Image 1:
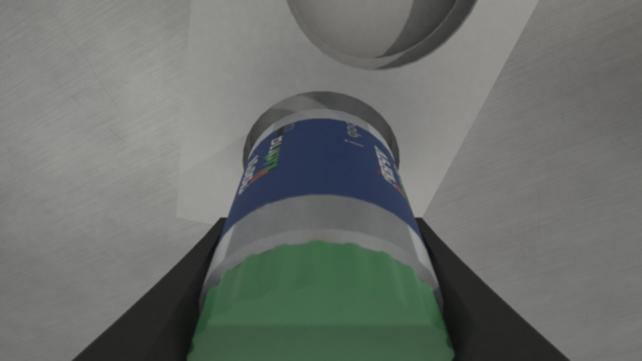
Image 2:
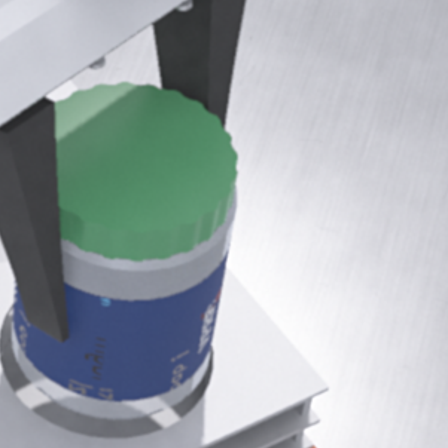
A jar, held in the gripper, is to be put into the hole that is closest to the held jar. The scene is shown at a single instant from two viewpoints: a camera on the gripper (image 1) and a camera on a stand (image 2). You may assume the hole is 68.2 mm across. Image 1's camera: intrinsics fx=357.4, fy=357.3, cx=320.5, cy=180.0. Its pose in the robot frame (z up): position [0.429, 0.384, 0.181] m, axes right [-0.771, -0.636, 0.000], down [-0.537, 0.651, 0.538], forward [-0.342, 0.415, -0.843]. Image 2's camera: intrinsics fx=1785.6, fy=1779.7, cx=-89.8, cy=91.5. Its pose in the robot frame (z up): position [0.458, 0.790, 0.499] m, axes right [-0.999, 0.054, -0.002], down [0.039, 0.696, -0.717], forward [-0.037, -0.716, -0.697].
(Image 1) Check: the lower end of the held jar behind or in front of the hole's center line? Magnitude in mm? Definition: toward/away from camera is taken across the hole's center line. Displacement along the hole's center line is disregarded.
1.4 mm behind
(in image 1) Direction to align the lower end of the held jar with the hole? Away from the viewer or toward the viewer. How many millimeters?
1.4 mm toward
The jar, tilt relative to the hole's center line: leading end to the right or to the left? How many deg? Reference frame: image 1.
0 deg
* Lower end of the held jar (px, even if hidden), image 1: [320, 176]
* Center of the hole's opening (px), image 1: [321, 167]
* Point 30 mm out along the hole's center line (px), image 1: [321, 208]
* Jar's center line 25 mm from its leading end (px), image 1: [320, 212]
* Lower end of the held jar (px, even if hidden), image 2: [110, 341]
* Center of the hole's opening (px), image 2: [105, 348]
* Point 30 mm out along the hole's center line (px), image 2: [113, 288]
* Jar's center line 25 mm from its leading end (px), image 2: [116, 290]
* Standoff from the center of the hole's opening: 5.1 mm
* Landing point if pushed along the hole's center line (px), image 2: [108, 351]
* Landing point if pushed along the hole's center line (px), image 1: [320, 170]
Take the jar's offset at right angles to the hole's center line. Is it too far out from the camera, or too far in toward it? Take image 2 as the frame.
Too far in toward the camera, 0.9 mm.
